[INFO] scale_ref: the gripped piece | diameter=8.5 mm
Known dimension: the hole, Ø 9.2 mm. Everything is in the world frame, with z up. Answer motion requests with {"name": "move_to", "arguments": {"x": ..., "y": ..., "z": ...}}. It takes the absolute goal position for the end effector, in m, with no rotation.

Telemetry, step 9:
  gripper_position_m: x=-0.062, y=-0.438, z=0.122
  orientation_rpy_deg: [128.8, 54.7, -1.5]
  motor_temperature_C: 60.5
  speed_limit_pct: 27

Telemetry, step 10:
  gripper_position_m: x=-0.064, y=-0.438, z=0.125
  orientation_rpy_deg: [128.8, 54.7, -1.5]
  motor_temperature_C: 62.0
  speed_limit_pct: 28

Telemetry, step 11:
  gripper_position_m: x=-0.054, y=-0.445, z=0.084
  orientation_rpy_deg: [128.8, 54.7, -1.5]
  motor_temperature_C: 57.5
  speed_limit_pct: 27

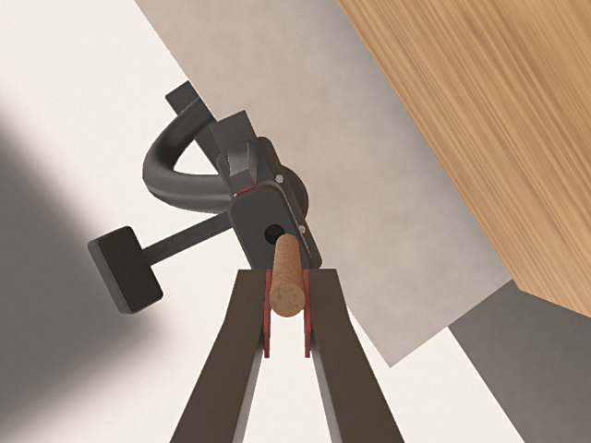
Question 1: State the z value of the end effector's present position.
0.084 m
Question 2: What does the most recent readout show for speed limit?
27%
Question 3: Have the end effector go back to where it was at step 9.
{"name": "move_to", "arguments": {"x": -0.062, "y": -0.438, "z": 0.122}}
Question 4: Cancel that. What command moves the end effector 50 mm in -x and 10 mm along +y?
{"name": "move_to", "arguments": {"x": -0.104, "y": -0.435, "z": 0.084}}
